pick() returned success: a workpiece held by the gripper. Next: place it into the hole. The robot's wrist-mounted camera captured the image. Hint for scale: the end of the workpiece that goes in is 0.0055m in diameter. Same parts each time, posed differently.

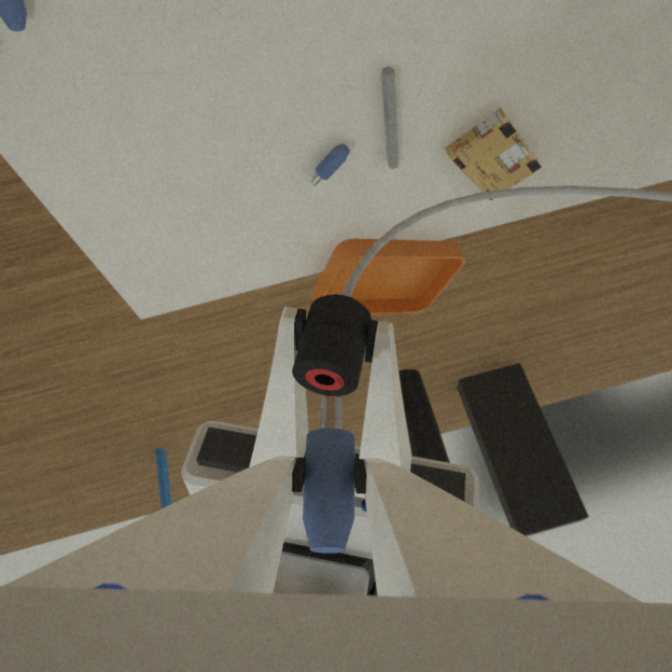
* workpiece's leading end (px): [331, 397]
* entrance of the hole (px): [324, 379]
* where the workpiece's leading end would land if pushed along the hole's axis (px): [335, 381]
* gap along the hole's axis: 4.8 mm

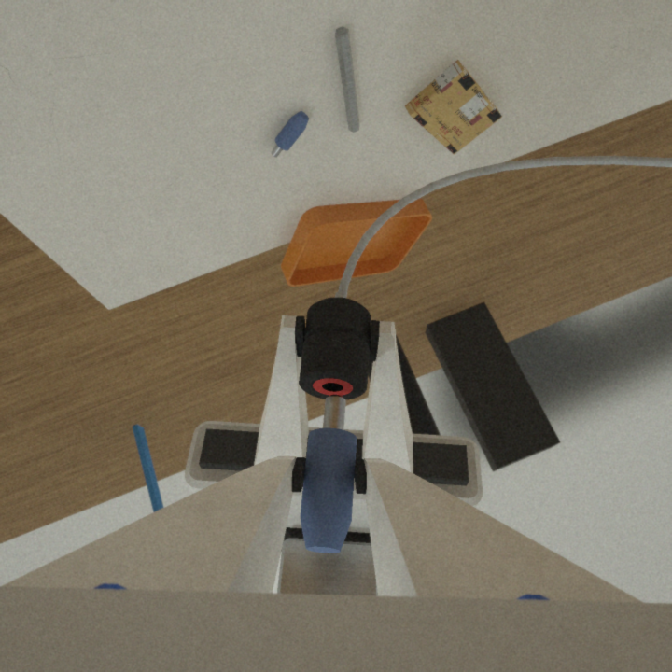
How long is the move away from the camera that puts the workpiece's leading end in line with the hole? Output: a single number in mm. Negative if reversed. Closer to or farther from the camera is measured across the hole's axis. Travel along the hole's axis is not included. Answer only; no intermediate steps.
-0.4
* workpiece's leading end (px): [335, 397]
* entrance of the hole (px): [332, 387]
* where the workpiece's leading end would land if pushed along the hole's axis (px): [336, 388]
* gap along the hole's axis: 2.7 mm

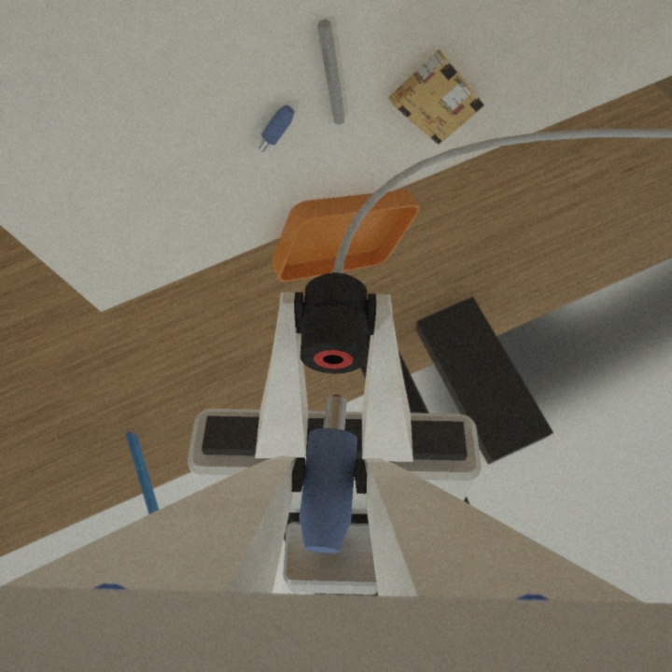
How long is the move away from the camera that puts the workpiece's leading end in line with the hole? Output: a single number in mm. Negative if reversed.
-0.7
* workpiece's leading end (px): [336, 397]
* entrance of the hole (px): [333, 359]
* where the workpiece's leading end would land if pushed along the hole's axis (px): [338, 360]
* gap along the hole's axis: 11.0 mm

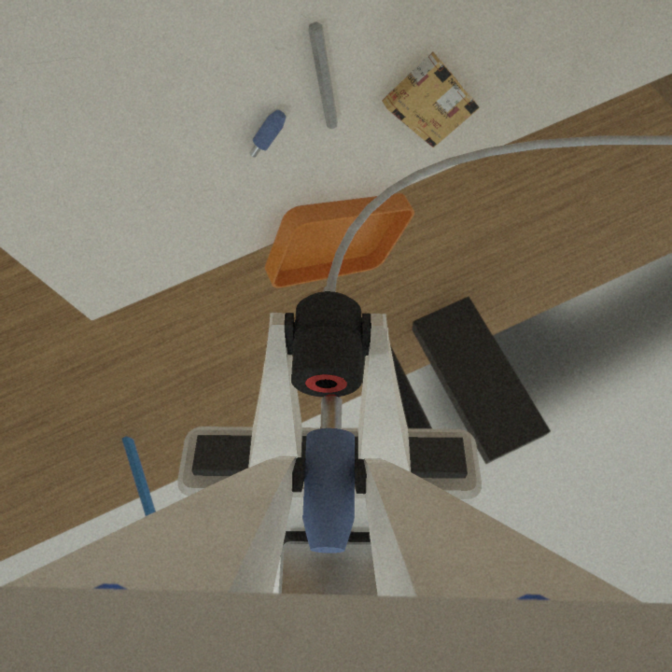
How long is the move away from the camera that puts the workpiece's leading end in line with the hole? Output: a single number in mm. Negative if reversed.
-4.7
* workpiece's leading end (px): [331, 397]
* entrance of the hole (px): [326, 383]
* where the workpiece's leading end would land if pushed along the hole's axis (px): [331, 391]
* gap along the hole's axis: 1.7 mm

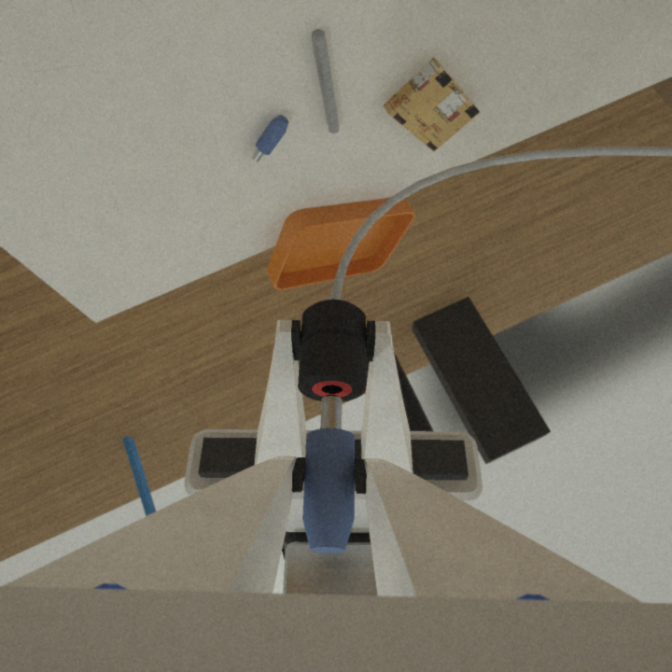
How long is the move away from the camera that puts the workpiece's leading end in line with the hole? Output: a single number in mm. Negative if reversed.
0.0
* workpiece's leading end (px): [331, 397]
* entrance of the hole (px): [332, 389]
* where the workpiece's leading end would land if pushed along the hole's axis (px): [332, 389]
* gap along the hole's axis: 2.3 mm

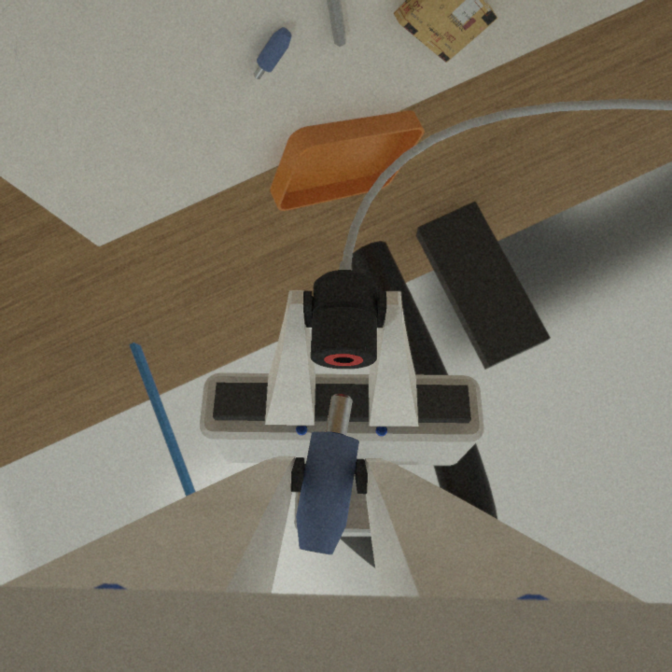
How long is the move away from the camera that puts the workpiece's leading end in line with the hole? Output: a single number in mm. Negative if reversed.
5.1
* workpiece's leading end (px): [342, 395]
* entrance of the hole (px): [343, 360]
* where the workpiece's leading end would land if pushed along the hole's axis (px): [343, 354]
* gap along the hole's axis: 11.4 mm

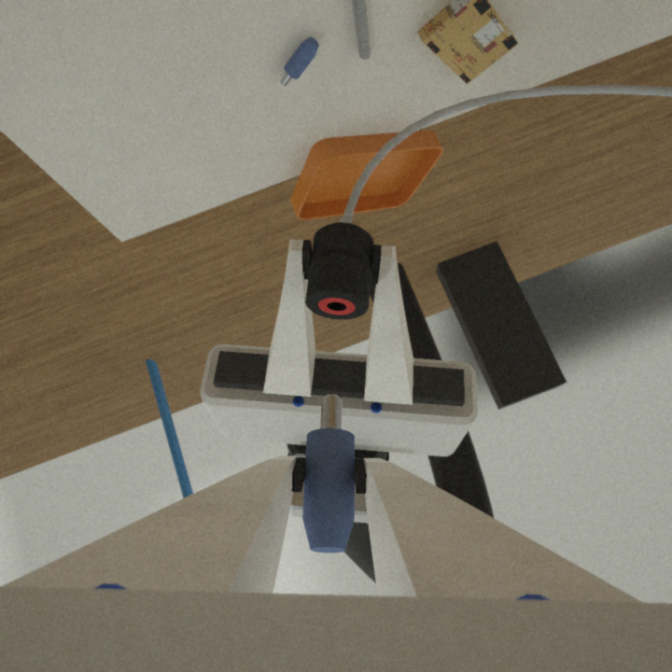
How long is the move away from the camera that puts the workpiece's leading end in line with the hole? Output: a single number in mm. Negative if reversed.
2.0
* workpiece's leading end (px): [331, 397]
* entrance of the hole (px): [336, 306]
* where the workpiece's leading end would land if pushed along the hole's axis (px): [341, 303]
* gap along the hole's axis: 28.0 mm
